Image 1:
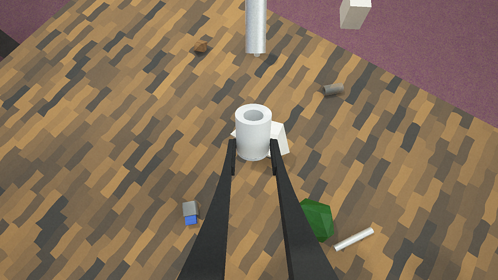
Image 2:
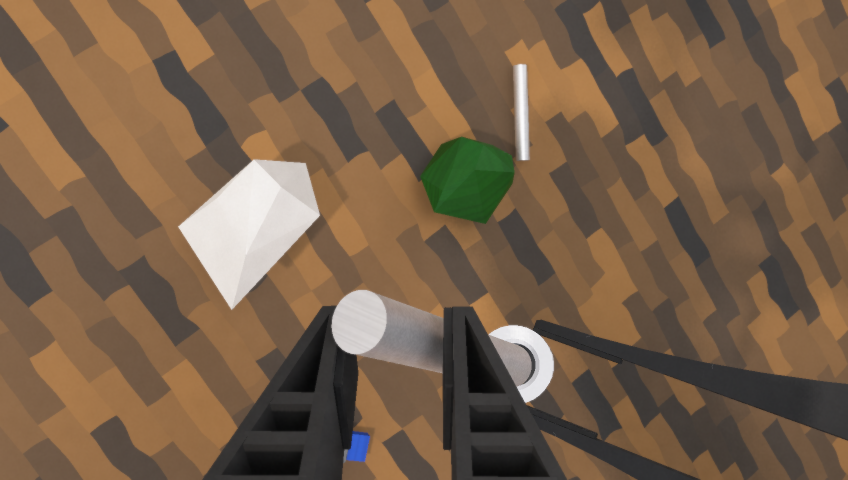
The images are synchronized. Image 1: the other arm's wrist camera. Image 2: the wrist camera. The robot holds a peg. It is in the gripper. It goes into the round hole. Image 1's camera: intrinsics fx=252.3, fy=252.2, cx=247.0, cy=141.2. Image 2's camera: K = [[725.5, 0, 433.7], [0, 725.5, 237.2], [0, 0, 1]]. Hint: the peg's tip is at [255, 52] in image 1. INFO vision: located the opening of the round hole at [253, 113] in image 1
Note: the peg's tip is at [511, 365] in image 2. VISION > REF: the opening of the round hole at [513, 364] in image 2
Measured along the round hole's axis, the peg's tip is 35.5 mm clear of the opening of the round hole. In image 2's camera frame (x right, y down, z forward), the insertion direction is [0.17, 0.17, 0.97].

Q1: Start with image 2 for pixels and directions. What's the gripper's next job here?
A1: Tilt the peg's rear end 17° right and 6° down in the image, pivoting on its tip. Move the peg 2 mm left. Then push it straight in.
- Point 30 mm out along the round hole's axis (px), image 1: [254, 62]
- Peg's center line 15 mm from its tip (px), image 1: [255, 16]
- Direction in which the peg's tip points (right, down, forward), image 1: [0.00, 0.92, 0.39]
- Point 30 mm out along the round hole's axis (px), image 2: [505, 364]
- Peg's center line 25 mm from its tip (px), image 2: [464, 352]
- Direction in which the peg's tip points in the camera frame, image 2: [0.45, 0.25, 0.86]
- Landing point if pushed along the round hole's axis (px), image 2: [520, 365]
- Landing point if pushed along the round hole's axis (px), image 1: [254, 115]
